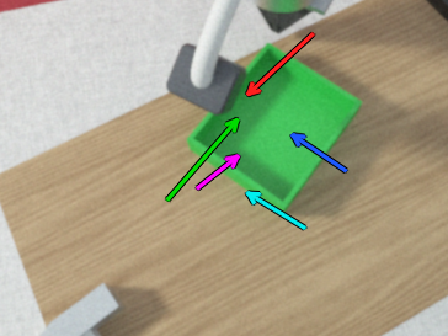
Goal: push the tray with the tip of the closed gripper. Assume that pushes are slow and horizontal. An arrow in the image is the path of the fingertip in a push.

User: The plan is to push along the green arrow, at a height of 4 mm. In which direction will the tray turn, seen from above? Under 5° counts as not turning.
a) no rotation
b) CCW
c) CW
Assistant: c
